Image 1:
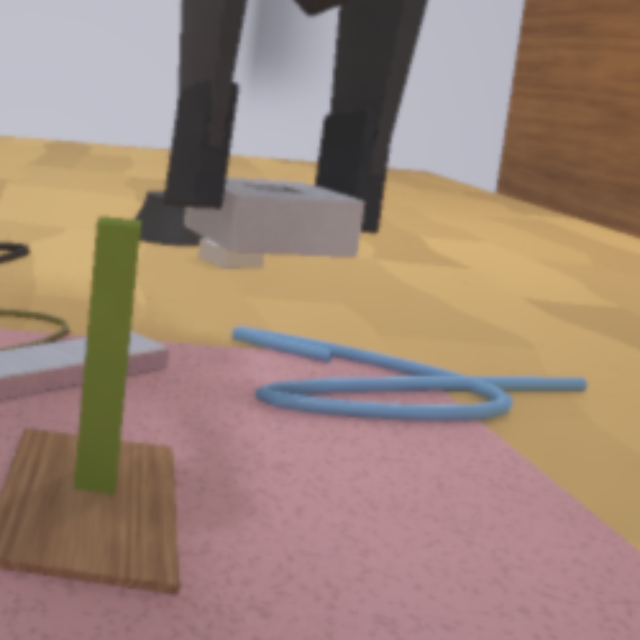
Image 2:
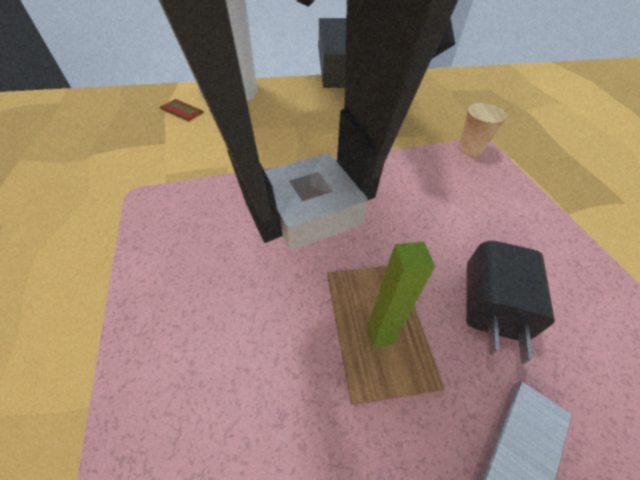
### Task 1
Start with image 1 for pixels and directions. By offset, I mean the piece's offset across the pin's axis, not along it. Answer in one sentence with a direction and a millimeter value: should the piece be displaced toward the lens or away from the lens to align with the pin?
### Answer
It should be displaced 18.5 mm away from the lens.
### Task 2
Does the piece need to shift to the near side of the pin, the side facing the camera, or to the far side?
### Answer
far
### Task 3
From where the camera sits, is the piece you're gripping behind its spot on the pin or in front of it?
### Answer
In front
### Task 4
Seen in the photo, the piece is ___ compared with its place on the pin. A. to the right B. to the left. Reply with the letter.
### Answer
A
